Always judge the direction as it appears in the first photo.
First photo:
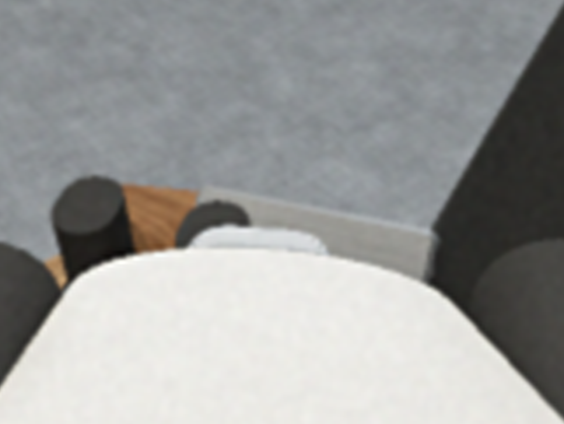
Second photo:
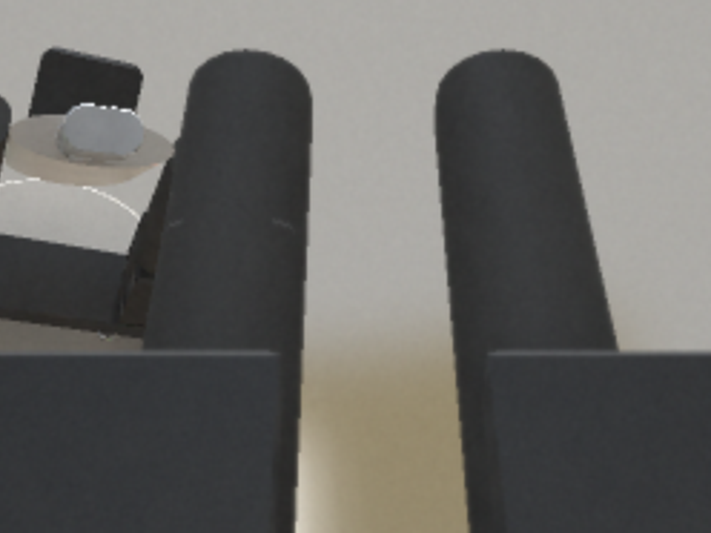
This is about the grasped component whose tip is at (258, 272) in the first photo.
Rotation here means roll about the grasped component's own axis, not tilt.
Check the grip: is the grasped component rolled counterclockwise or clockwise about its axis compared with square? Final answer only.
Clockwise

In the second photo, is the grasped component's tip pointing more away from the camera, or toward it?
Toward

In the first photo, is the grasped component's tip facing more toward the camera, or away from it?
Away

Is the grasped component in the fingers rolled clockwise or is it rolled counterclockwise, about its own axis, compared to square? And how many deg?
Clockwise, 4.1 degrees
